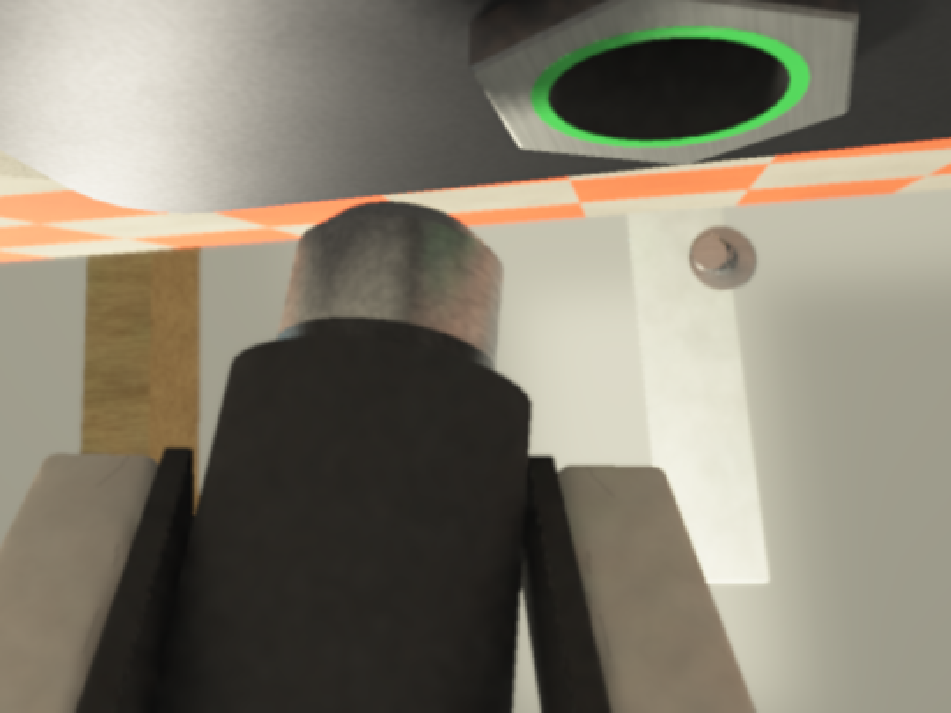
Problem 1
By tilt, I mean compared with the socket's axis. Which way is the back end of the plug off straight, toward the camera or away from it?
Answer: Toward the camera, by 8.5°.
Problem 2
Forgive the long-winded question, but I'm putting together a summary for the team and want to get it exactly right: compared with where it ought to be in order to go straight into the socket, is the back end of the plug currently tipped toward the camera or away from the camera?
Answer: Toward
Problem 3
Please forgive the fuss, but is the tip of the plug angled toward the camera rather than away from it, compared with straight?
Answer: No
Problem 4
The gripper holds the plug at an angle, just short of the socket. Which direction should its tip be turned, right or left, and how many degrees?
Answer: Left, 5.1 degrees
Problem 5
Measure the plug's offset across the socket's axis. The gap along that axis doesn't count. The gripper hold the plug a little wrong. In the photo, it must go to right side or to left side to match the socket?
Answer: Right side
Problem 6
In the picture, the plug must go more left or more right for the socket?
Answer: More right
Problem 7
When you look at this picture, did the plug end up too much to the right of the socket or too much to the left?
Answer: left
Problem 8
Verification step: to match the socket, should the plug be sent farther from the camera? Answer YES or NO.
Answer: NO
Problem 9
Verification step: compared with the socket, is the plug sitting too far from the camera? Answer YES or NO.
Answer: YES
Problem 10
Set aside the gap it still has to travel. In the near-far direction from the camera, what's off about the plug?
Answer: It's too far from the camera.
